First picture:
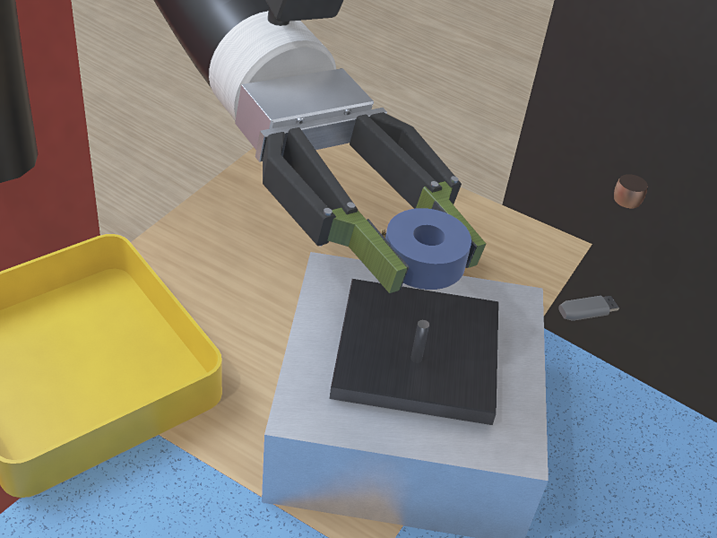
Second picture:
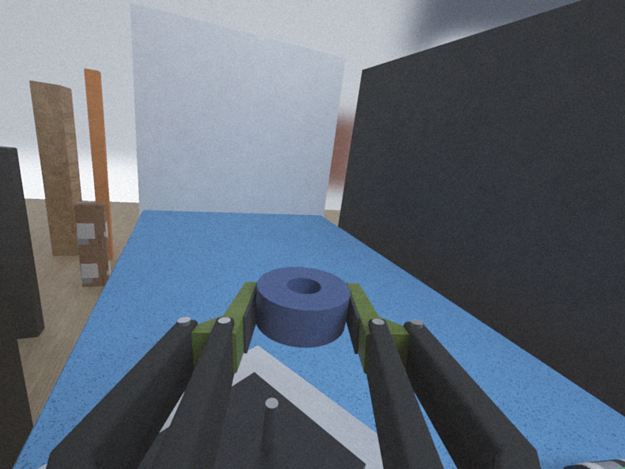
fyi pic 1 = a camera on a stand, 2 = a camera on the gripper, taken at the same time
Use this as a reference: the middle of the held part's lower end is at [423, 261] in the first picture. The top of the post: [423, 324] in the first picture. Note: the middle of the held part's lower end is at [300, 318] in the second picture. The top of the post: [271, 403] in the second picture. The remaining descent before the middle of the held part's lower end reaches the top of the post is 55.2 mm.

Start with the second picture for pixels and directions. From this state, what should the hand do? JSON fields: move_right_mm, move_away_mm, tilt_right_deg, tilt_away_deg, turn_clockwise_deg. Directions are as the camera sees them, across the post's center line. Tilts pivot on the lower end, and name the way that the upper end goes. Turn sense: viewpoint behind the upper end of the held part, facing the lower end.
{"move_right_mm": -9.8, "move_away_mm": -0.5, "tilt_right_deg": 1, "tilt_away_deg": 0, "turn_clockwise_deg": 0}

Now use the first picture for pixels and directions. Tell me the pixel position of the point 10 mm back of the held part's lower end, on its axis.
[426, 247]

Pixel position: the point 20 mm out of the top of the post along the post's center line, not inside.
[428, 300]

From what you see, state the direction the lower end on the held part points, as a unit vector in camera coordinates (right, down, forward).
[-0.11, 0.74, 0.67]

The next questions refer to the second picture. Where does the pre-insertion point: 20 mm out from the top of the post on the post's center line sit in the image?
[275, 373]

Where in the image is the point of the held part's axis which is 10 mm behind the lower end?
[302, 301]

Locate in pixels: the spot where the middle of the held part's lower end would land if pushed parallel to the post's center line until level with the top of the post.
[289, 403]

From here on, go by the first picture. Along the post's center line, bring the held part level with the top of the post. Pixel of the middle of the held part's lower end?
[410, 330]
